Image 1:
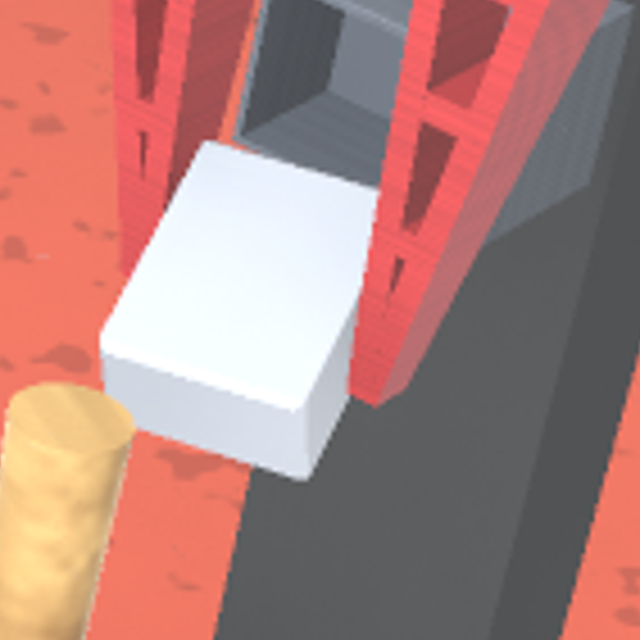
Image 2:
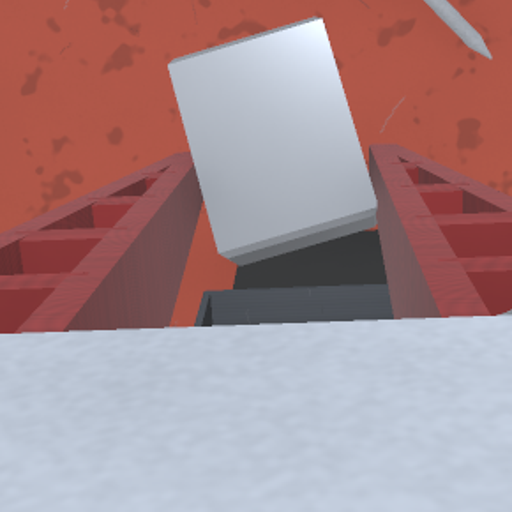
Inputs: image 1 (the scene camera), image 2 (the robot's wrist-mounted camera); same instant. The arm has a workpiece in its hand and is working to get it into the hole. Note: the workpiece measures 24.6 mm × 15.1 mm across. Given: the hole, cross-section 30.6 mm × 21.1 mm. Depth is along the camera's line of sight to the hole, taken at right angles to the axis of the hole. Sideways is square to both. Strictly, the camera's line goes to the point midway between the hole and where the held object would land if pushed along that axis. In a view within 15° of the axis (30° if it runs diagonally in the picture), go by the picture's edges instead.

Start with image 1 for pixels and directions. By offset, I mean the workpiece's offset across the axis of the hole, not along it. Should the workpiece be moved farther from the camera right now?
No

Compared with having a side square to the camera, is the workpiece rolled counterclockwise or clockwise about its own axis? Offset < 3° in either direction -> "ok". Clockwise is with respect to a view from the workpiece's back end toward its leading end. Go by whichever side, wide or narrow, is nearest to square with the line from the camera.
counterclockwise

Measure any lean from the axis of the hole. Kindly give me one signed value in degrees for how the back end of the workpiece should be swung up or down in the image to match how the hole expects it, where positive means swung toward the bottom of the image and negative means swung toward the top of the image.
-28°

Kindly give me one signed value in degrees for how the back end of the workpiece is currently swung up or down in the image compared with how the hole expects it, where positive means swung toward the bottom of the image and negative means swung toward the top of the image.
+28°
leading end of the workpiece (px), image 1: [309, 203]
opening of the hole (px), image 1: [365, 110]
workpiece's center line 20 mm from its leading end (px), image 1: [242, 334]
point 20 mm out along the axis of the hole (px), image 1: [265, 164]
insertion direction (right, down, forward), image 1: [0.68, -0.35, 0.65]
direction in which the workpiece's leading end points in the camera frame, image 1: [0.46, -0.77, 0.45]
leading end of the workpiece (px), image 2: [303, 242]
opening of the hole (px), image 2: [306, 315]
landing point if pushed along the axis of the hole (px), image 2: [306, 291]
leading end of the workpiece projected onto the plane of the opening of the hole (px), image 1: [349, 181]

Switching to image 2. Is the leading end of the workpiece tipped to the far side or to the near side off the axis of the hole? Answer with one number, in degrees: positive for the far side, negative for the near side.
-27

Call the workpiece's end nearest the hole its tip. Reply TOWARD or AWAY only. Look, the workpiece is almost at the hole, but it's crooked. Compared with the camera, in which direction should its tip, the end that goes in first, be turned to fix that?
AWAY

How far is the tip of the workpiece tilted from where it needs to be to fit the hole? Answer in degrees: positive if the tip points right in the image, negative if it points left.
+13°

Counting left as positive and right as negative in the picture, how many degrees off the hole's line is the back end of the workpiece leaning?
13°
